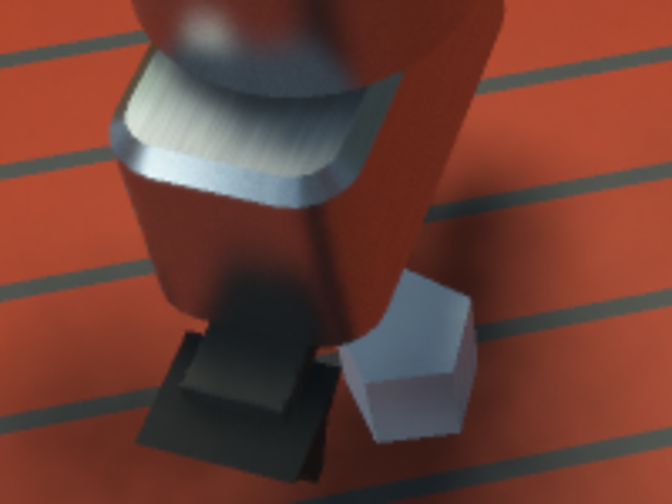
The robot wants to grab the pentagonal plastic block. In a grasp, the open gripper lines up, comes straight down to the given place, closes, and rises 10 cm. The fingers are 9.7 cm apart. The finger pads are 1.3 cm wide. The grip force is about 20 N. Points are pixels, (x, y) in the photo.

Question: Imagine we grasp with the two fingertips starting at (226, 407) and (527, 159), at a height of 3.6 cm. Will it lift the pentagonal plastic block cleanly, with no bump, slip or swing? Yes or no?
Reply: No
